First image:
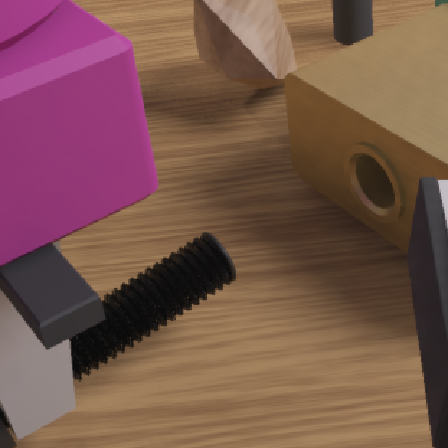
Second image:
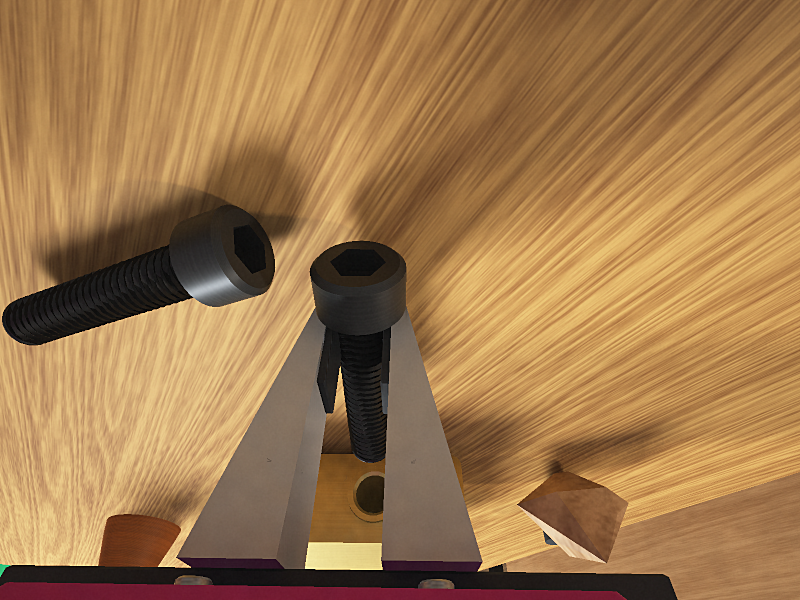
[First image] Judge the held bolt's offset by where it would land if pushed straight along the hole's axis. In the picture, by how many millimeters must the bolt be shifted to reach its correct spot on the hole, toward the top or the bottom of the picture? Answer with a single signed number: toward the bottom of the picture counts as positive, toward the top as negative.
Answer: +2.2 mm
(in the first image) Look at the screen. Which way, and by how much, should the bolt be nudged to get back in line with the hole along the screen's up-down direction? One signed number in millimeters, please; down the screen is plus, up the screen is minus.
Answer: +2.2 mm
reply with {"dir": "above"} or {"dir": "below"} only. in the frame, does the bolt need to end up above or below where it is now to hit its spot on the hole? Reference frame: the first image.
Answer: {"dir": "below"}
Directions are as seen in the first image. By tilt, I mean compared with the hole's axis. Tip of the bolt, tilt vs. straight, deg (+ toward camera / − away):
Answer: 5°
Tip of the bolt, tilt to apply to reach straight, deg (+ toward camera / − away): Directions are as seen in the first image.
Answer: -5°
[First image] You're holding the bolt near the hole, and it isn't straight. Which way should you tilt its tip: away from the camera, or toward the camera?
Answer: away
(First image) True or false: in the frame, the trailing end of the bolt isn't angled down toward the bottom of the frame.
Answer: False
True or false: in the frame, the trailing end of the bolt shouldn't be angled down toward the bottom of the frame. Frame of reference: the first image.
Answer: True
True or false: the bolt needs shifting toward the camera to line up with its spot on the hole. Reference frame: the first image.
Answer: True
